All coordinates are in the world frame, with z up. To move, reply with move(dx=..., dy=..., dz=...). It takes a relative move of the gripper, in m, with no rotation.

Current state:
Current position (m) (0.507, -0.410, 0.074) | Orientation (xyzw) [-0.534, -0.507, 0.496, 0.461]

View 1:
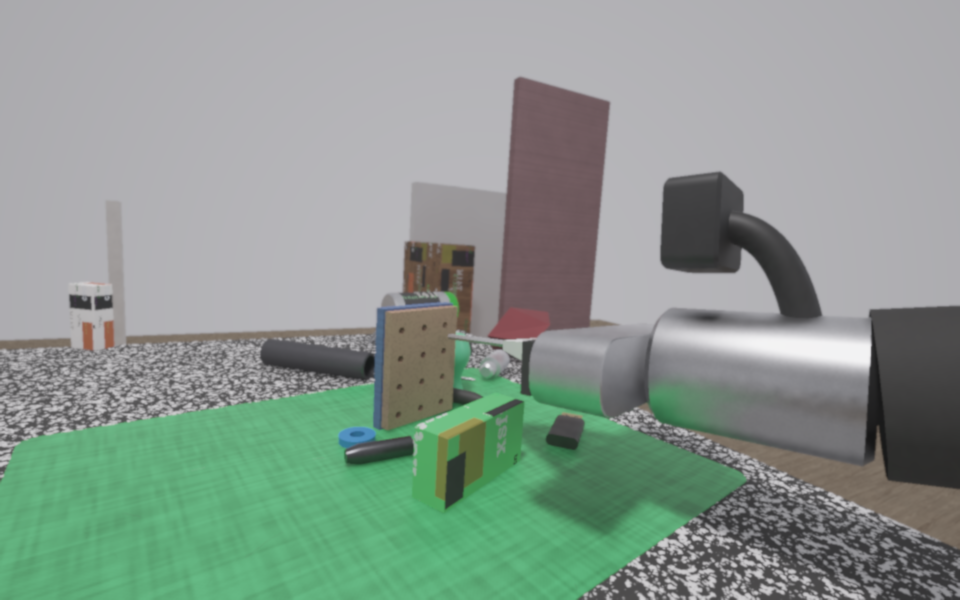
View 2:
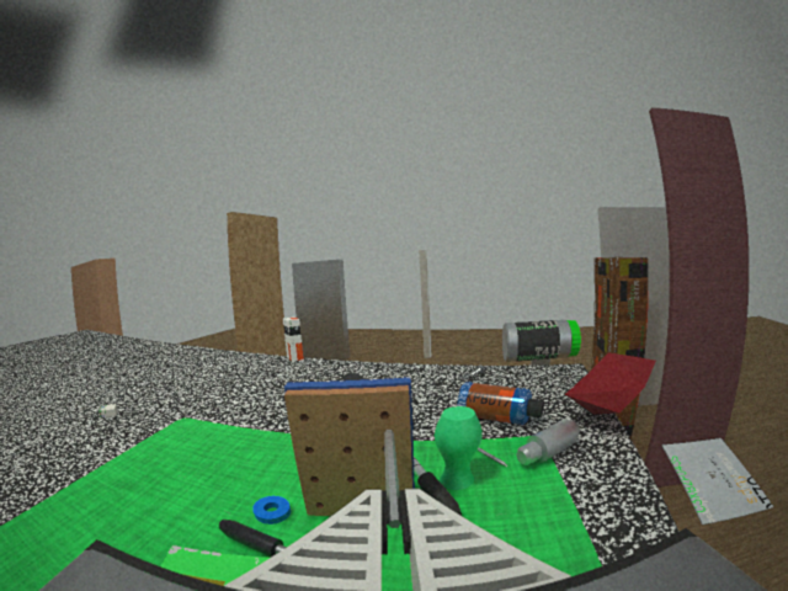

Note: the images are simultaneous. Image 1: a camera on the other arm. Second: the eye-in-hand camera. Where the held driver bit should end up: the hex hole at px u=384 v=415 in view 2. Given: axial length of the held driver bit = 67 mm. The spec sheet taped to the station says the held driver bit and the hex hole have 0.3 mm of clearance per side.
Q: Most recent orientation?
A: [-0.534, -0.507, 0.496, 0.461]
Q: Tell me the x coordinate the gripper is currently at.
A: 0.507
